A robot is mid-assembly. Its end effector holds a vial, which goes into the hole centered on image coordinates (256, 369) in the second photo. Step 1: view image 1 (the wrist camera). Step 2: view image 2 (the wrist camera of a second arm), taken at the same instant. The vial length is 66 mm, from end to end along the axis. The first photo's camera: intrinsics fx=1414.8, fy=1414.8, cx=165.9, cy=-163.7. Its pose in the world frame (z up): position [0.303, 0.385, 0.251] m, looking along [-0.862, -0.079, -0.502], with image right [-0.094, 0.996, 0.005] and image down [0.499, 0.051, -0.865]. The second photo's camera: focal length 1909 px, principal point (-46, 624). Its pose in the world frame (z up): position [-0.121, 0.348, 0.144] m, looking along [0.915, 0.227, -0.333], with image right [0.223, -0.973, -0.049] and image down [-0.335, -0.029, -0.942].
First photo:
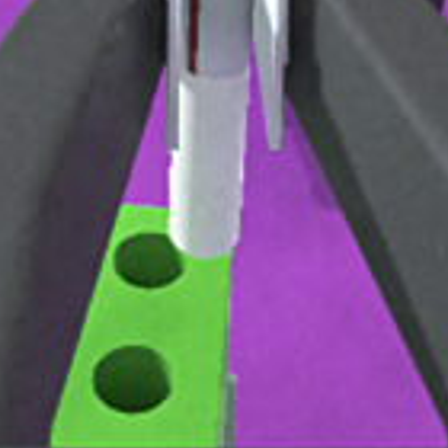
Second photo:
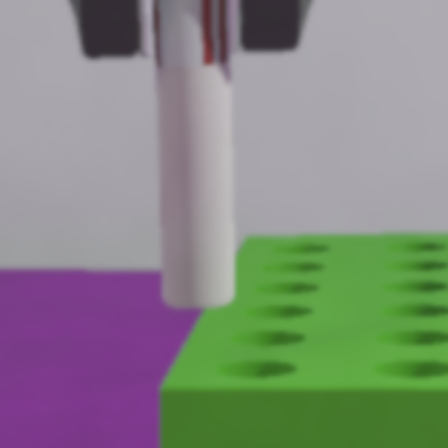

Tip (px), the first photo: (204, 235)
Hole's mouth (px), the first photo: (149, 259)
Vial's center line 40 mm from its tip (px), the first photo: (214, 12)
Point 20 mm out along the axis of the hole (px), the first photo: (149, 161)
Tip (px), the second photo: (198, 301)
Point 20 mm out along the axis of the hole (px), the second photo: (257, 226)
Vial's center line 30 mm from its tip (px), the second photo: (193, 84)
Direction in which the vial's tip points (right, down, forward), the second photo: [0.07, 0.93, 0.36]
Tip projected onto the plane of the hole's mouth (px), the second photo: (199, 364)
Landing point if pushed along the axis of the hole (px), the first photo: (203, 279)
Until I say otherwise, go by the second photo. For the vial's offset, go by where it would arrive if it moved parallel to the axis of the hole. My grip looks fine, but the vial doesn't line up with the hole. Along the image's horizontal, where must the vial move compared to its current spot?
To the right of it.
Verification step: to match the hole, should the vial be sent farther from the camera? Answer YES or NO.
NO
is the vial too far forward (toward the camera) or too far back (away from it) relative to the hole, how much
too far back, 4 mm
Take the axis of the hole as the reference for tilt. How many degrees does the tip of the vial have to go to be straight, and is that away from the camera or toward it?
1.9°, toward the camera
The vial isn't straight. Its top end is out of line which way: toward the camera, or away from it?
toward
